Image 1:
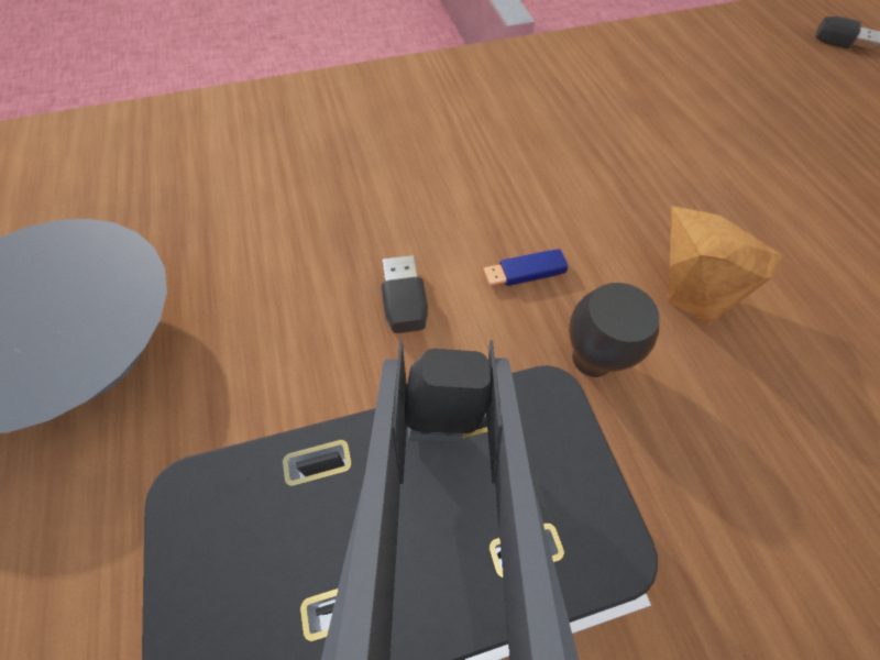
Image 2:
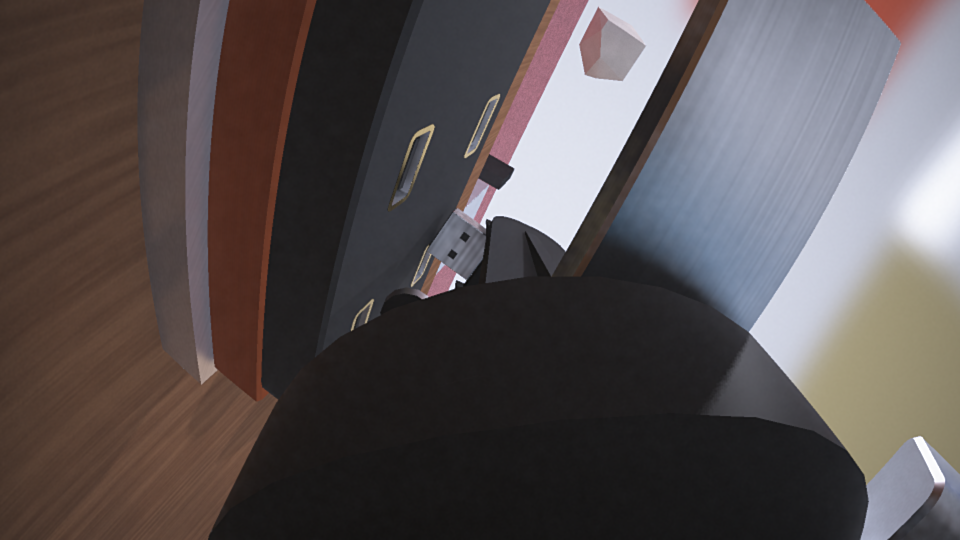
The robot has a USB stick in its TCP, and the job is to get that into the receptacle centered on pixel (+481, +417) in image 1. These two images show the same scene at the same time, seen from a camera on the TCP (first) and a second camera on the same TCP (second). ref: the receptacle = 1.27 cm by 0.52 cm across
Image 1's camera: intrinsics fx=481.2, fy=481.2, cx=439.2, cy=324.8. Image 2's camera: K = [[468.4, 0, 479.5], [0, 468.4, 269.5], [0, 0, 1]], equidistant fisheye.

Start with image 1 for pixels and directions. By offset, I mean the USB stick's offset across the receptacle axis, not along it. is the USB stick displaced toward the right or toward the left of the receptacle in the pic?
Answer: toward the left

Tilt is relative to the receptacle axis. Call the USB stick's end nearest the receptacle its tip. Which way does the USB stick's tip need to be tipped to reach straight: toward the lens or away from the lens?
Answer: Away from the lens, by 6°.

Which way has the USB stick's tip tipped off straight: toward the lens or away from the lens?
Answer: Toward the lens, by 6°.

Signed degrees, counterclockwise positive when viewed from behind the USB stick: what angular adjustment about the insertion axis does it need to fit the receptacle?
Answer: +16

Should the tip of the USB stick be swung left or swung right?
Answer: It should be swung right.

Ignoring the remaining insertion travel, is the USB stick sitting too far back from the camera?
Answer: No.

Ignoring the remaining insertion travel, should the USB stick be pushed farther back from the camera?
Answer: Yes.
